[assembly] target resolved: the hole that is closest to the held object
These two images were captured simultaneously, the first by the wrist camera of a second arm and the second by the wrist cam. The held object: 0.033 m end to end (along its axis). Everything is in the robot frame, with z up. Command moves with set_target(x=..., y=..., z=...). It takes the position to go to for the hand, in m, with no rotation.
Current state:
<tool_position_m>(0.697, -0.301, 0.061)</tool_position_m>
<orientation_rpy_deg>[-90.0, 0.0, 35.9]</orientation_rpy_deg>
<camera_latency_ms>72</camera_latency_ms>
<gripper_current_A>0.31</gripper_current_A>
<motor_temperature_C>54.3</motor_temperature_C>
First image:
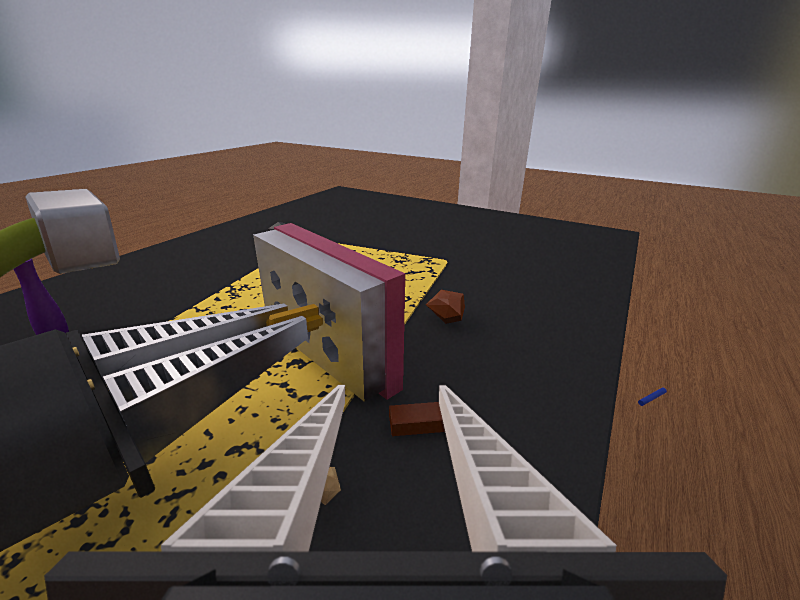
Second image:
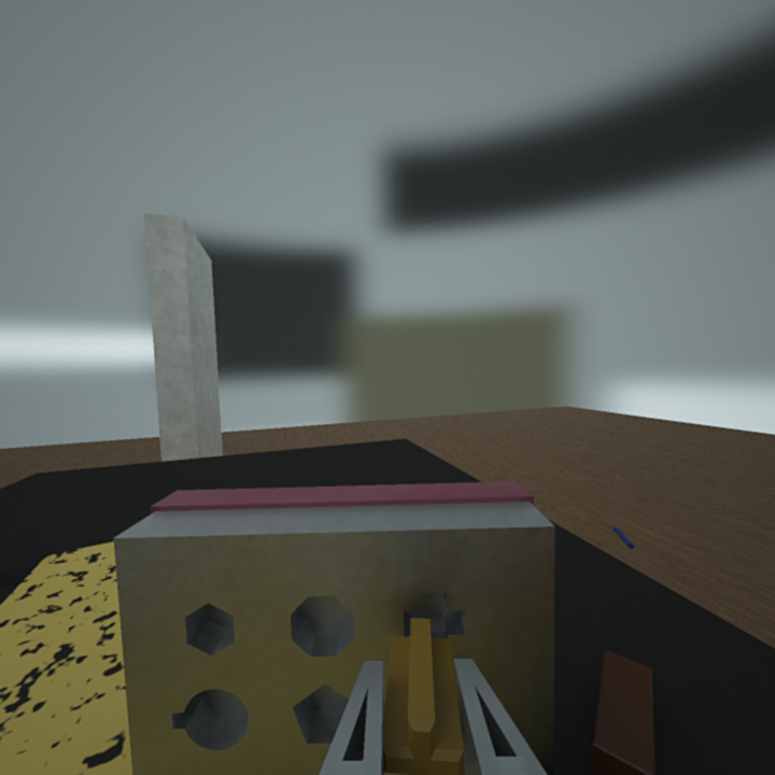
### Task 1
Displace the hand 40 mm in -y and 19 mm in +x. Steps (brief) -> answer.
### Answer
Now at (0.697, -0.301, 0.061)
Move by (0.019, -0.040, 0.000)
x: 0.697 + 0.019 = 0.716
y: -0.301 - 0.040 = -0.341
z: 0.061 + 0.000 = 0.061
Answer: set_target(x=0.716, y=-0.341, z=0.061)
